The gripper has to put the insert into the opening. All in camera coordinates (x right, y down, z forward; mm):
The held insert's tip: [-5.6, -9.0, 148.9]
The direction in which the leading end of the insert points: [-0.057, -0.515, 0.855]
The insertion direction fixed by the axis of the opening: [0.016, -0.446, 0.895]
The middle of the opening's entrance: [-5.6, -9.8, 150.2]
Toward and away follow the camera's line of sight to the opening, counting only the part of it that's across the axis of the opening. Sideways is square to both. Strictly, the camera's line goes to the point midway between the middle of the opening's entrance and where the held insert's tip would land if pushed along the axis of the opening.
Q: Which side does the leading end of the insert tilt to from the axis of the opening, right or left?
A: Left
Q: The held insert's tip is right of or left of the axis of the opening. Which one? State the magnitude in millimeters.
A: 0 mm
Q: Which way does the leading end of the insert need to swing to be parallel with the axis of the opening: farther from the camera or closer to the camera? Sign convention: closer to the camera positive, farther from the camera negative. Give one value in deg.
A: -4
